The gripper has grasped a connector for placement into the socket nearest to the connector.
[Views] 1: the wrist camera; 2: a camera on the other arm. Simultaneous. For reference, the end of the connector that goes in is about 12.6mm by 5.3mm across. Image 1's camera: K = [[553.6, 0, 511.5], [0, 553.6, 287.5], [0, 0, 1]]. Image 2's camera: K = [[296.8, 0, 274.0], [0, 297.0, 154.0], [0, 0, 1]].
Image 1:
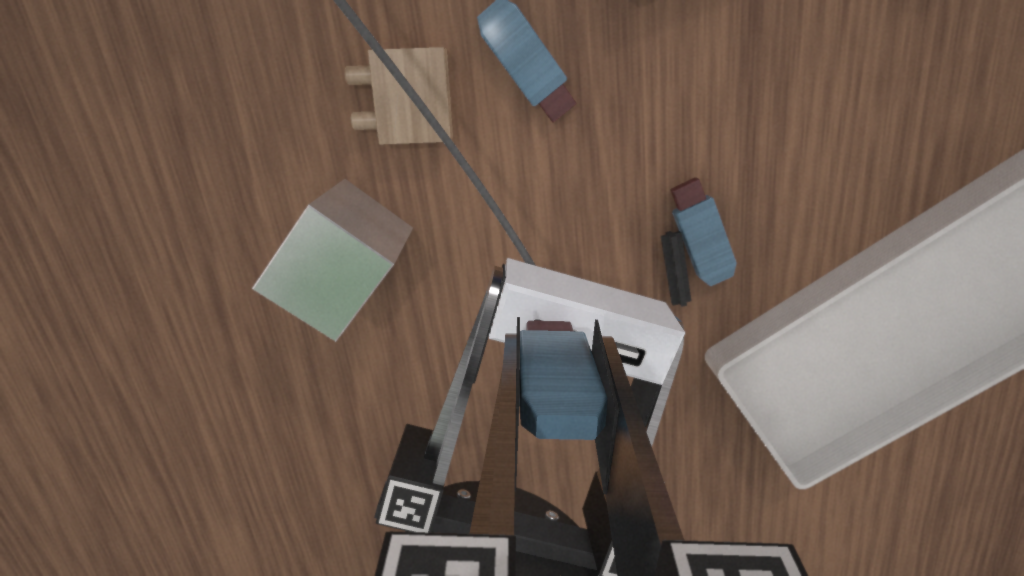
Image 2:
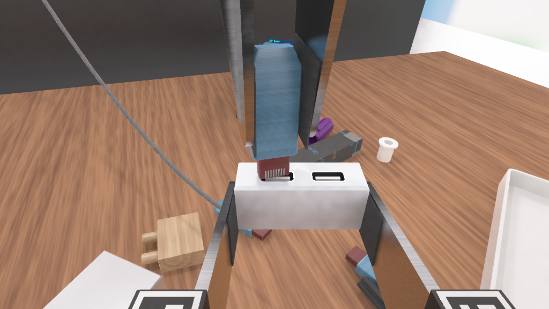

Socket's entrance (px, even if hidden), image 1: (553, 334)
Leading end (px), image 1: (548, 329)
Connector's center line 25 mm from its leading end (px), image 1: (555, 368)
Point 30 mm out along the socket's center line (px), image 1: (560, 389)
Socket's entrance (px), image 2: (277, 176)
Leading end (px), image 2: (273, 173)
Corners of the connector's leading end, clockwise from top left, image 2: (256, 172), (286, 167), (289, 175), (259, 179)
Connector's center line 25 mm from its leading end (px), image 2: (273, 118)
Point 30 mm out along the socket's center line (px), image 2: (278, 110)
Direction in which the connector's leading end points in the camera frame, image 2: [-0.01, 0.84, 0.54]
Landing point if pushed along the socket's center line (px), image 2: (273, 174)
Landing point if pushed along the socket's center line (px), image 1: (548, 328)
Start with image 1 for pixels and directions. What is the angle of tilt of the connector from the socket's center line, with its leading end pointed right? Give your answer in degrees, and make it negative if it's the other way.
-1
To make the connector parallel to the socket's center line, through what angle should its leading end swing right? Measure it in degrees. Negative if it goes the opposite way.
1
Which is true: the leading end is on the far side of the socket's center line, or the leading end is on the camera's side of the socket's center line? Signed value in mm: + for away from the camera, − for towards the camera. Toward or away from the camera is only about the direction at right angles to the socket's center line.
-1.9
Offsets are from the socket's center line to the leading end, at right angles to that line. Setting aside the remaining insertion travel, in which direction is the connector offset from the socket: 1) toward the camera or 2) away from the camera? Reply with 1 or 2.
1
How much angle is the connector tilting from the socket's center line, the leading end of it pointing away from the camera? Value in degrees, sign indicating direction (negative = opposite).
2
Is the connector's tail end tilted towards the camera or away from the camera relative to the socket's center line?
Towards
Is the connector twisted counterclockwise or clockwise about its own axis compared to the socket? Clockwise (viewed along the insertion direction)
Counterclockwise
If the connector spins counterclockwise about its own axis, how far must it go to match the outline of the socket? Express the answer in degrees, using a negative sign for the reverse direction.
-15
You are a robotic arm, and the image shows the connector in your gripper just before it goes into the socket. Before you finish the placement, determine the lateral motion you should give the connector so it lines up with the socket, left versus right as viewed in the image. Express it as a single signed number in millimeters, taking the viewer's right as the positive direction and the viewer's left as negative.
+1.1 mm
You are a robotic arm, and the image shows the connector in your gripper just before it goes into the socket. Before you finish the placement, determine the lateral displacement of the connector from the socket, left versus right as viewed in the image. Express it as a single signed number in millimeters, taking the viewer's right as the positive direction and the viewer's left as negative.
-1.1 mm
